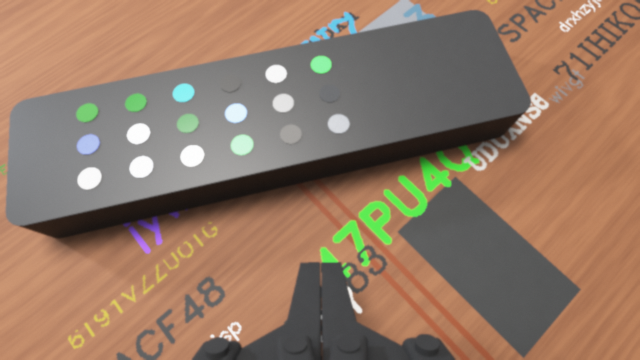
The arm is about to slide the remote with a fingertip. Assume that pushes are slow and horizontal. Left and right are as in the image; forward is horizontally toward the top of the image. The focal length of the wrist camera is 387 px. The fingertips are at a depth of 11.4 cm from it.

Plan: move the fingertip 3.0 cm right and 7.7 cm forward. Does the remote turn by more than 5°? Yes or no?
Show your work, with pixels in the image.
The push goes from [321, 294] to [403, 75].
In the image, it goes mostly up.
The center of mass is at [274, 119]. Projected to the push's height, it's at [273, 114].
The push's line passes right of the center of mass.
Pushing up, right of the center of mass, turns it counterclockwise.
Answer: Yes

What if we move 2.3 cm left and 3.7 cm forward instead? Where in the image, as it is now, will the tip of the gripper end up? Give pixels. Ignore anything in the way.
[251, 177]

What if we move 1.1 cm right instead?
[357, 294]
